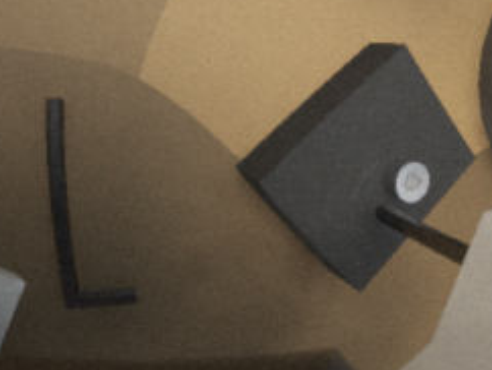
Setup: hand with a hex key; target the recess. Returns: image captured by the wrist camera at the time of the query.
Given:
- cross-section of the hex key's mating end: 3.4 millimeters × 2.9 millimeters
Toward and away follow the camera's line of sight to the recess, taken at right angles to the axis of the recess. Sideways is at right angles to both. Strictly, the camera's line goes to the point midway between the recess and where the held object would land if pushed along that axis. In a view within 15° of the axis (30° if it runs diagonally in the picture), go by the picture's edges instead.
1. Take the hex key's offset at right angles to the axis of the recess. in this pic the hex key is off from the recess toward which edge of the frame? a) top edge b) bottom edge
b

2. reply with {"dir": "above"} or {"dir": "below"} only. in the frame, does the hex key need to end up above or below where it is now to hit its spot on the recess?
{"dir": "above"}

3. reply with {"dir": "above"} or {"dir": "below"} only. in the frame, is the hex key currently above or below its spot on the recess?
{"dir": "below"}

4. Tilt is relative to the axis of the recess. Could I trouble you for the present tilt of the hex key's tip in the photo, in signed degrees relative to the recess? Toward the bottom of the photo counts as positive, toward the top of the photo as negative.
-2.3°

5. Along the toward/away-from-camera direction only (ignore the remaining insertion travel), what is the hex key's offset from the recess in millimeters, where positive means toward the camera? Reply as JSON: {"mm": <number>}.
{"mm": 5.7}

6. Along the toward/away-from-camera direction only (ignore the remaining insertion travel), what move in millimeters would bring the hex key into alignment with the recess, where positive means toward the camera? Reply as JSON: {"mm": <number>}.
{"mm": -5.7}
